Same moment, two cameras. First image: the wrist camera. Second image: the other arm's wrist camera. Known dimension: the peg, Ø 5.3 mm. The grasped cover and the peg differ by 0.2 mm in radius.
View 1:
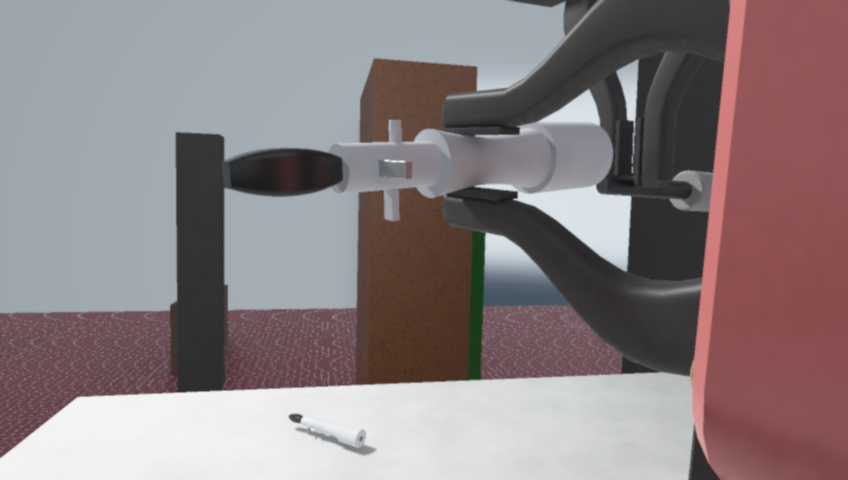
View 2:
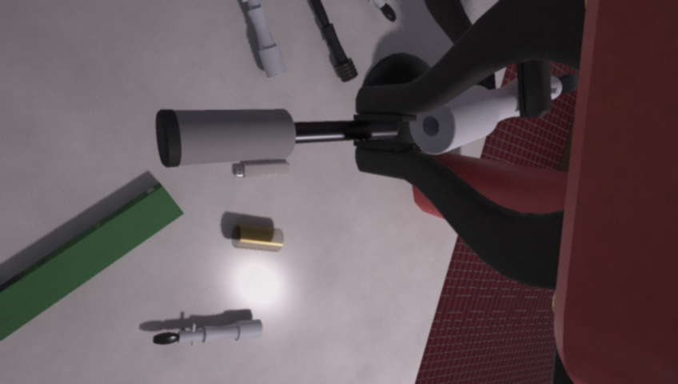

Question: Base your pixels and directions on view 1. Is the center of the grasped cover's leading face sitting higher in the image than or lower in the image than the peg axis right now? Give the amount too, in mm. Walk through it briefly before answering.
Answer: Leading end at [584, 155], peg at [601, 184]
Gap along the axis ≈ 7.4 mm
Pushed straight on, it lands at [606, 157]
Its miss has a component of 27.1 px toward the top of the picture
Scale that way ≈ 3.95 px/mm
Offset = 27.1 / 3.95 = 6.9 mm
Answer: 6.9 mm higher
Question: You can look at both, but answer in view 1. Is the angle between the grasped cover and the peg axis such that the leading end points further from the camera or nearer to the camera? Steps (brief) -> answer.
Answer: If it were straight, the grasped cover would be seen about 46° from end-on
It's seen about 36° from end-on
Its rear end leans 46 - 36 = 10° nearer to the camera, so its leading end points further from the camera
Answer: further
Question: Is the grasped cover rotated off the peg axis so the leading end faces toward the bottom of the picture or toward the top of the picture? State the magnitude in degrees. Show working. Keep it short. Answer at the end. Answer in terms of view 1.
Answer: Leading end at [584, 155]
50 mm back along its center line: [424, 164]
If it were straight, that would be at [402, 135]
The difference has a component of 27.1 px toward the bottom of the picture
At about 5.13 px/mm, that's 27.1 / 5.13 = 5.3 mm
Its rear end leans asin(5.3 / 50) = 6° that way, so its leading end points toward the top of the picture
Answer: 6° up
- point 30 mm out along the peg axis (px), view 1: [507, 177]
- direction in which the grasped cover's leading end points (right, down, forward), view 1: [0.80, -0.13, 0.58]
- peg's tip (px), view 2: [393, 128]
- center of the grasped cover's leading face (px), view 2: [430, 126]
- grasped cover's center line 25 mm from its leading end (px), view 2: [482, 109]
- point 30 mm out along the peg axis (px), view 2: [467, 125]
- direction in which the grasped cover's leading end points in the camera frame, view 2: [-0.77, 0.30, -0.56]
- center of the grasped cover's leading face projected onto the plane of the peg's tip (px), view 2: [410, 127]
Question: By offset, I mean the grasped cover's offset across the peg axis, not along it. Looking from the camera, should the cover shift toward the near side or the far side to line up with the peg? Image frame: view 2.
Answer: Far side
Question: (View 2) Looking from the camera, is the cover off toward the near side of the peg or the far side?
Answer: Near side
